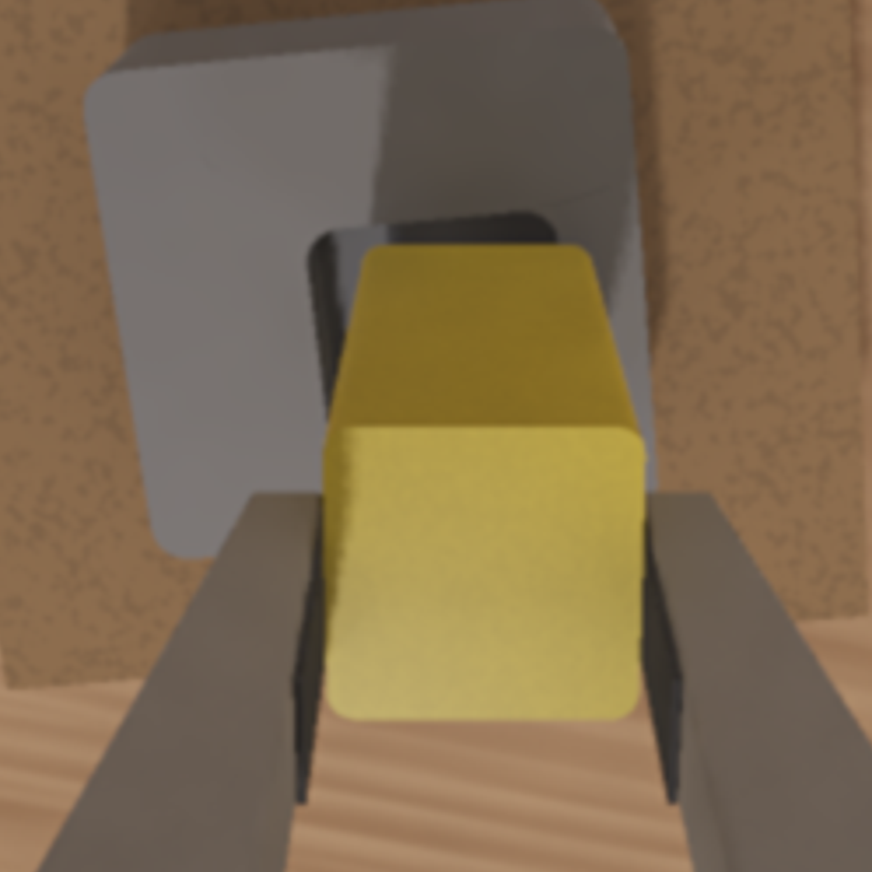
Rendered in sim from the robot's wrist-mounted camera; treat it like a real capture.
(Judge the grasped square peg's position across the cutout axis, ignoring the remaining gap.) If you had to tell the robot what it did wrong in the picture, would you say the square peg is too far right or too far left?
I'd say it's too far right.

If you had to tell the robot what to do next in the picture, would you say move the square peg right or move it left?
I'd say move it left.

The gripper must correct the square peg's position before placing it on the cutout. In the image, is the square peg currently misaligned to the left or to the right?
To the right

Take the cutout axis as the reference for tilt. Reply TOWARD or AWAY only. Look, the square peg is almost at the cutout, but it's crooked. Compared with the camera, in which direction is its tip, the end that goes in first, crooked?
AWAY

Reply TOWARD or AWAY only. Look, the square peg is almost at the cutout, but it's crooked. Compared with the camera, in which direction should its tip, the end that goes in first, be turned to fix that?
TOWARD

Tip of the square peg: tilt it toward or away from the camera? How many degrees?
Toward, 2°

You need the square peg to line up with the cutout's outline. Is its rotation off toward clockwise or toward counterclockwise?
It's off toward clockwise.

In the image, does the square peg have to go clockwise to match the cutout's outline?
No.

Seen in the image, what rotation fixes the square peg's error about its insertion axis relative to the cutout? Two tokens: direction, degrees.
anticlockwise 6
